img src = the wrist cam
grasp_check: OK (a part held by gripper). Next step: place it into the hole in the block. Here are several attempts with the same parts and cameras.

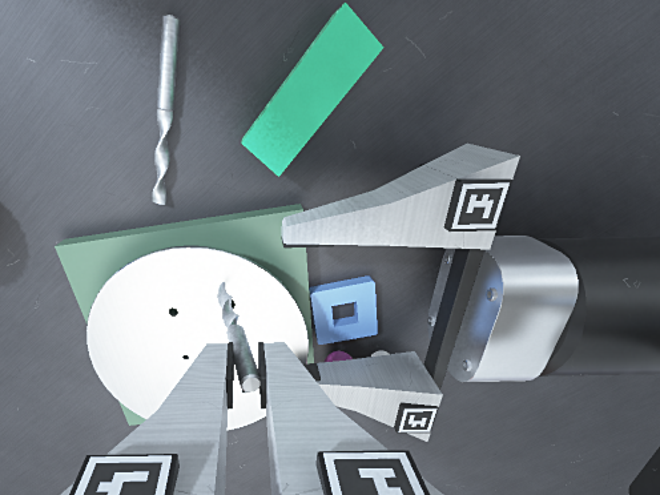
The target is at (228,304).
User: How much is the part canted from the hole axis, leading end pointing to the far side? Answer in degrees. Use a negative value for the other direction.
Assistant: 2
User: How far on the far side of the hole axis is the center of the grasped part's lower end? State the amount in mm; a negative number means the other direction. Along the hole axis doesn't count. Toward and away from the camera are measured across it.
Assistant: -8.5
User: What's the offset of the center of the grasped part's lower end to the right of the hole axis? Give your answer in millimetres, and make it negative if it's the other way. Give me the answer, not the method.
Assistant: -3.5

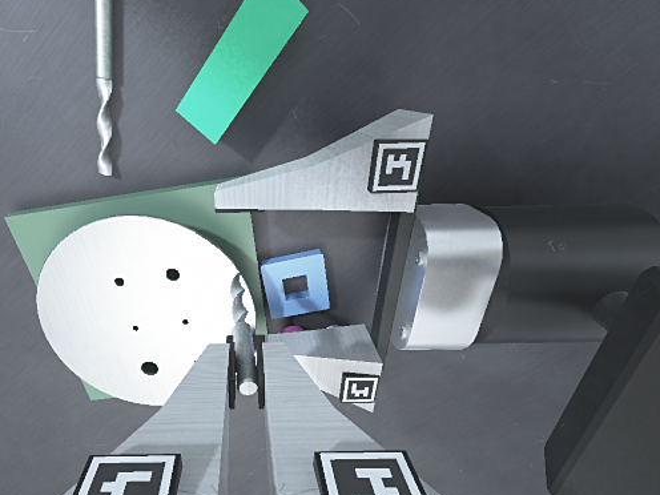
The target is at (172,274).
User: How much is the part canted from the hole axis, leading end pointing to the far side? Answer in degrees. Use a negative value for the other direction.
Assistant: -2
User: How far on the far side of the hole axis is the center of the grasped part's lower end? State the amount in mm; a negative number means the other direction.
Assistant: -10.6
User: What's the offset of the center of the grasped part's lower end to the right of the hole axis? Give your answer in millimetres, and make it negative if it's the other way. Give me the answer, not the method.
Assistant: 29.1

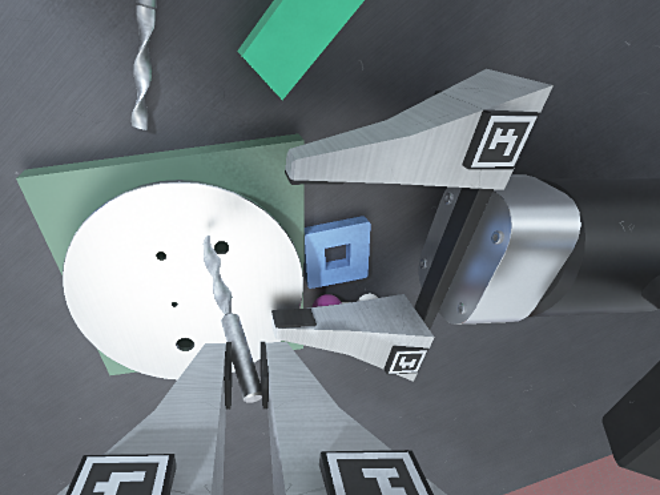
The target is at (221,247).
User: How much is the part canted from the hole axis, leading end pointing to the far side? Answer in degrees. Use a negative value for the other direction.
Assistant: -18
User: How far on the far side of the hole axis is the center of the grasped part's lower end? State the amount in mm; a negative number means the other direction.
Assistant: -7.1
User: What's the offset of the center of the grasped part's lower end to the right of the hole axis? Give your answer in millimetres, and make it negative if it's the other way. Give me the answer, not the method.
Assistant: -6.1
